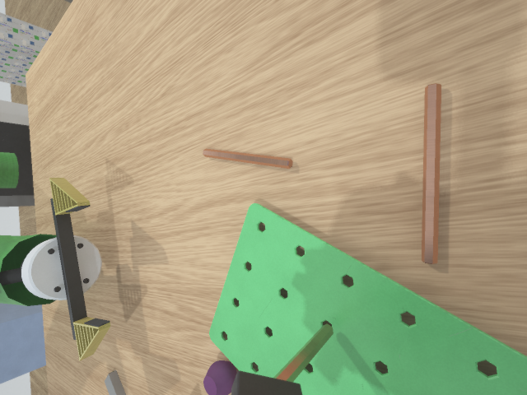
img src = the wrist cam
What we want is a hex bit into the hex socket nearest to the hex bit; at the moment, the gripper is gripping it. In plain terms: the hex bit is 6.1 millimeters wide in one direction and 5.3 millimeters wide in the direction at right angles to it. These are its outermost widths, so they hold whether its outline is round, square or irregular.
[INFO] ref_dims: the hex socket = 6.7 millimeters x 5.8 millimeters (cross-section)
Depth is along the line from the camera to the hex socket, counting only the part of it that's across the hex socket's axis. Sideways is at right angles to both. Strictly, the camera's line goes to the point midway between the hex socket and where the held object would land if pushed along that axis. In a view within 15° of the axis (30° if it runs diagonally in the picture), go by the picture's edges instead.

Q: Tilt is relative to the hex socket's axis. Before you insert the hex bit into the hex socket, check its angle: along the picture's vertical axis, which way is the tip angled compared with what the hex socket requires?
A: Up

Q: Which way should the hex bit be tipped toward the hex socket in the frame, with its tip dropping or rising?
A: dropping

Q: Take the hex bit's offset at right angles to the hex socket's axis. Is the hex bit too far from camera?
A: No

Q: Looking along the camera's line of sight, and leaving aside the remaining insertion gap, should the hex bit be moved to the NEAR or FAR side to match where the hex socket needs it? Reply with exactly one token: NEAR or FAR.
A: FAR

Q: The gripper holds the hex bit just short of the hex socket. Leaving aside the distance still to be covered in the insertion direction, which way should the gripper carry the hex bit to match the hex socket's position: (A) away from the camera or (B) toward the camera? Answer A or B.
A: A
